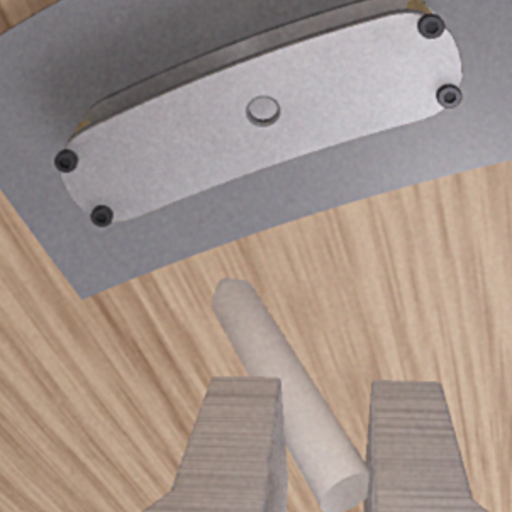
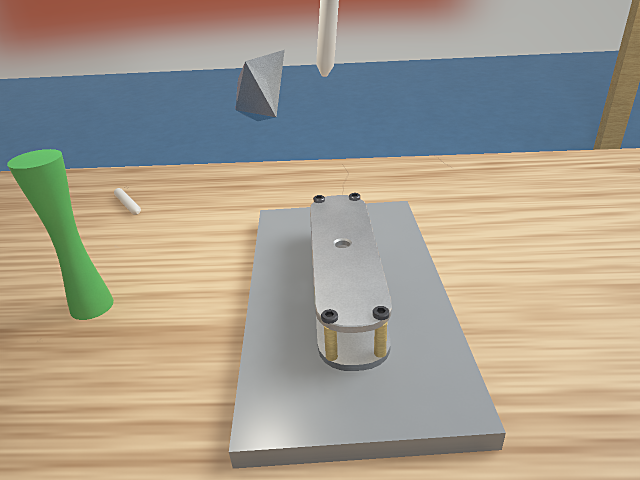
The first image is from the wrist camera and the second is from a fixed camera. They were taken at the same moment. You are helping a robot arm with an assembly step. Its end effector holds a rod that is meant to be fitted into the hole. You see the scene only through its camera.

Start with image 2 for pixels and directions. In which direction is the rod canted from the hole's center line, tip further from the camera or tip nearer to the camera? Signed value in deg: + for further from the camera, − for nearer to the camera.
-21
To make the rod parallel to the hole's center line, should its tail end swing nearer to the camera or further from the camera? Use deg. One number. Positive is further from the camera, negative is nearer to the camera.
-21
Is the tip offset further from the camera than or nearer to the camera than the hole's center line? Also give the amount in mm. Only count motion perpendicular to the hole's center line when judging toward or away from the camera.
Nearer, 3 mm
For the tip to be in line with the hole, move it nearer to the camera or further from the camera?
Further
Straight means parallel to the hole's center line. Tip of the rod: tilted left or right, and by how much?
Left by 6°
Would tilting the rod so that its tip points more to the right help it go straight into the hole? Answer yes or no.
yes
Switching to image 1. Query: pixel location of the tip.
(224, 283)
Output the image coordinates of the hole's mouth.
(263, 111)
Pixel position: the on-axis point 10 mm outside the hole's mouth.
(262, 126)
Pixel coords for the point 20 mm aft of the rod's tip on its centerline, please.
(273, 367)
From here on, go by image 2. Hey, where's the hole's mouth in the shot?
(342, 243)
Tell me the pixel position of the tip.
(324, 76)
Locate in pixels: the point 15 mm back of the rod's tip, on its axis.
(327, 35)
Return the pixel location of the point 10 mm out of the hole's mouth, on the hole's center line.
(341, 225)
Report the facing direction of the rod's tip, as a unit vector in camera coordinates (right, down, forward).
[-0.07, 0.98, 0.19]
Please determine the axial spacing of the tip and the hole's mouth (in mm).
79 mm
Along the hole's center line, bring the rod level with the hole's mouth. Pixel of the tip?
(331, 246)
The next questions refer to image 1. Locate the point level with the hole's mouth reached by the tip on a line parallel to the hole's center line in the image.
(246, 97)
